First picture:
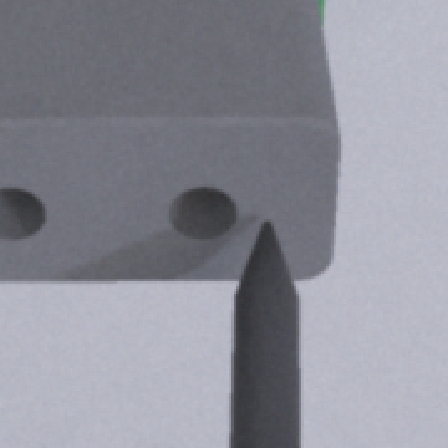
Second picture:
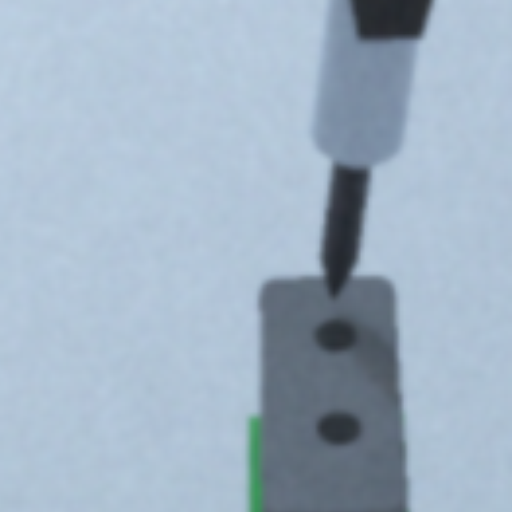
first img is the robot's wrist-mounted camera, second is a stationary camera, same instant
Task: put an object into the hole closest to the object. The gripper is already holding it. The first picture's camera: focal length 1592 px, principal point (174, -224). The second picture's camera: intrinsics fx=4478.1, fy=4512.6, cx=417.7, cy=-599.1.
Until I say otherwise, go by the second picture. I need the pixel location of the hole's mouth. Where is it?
(335, 335)

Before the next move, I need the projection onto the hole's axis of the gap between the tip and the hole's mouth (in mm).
2 mm

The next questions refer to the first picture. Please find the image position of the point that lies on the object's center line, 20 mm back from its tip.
(265, 407)

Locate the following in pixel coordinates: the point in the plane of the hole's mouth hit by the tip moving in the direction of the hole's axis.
(266, 212)

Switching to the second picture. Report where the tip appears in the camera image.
(333, 298)

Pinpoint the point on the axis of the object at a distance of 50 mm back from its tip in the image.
(367, 61)

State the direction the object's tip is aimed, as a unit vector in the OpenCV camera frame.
[-0.11, 0.79, 0.61]

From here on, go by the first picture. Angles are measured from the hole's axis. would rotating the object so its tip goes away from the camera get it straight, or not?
yes

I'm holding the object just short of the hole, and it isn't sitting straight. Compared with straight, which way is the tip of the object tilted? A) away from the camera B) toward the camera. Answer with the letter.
B

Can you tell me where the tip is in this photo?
(267, 223)

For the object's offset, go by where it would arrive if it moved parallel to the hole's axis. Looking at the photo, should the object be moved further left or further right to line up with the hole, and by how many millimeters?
Further left, 6 mm

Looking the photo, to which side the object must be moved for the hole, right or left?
Left

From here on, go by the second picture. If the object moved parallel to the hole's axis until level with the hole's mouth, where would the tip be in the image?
(333, 306)

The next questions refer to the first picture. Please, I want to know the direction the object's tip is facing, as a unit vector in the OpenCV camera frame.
[0.06, -0.54, 0.84]

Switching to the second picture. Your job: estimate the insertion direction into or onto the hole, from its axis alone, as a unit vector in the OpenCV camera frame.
[-0.01, 0.83, 0.55]

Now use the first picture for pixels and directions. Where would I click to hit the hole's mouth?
(203, 213)

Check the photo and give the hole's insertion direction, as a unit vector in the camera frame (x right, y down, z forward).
[-0.02, -0.46, 0.89]

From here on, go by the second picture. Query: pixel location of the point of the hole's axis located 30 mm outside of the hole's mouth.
(336, 185)

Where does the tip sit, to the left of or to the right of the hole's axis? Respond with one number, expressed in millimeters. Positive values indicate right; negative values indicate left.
0
